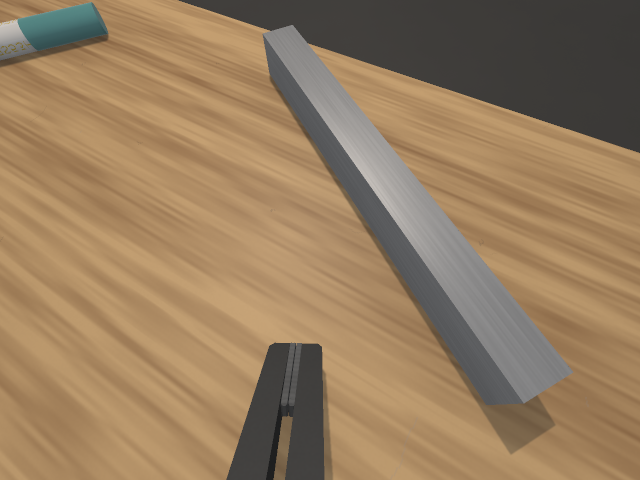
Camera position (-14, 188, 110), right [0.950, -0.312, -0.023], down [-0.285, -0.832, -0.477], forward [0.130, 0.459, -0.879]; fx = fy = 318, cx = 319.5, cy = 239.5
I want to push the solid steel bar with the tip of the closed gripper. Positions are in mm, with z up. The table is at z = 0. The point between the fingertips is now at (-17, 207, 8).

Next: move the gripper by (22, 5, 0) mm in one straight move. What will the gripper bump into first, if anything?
Nothing

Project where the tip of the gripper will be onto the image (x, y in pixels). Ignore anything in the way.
(358, 310)

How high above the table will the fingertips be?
8 mm
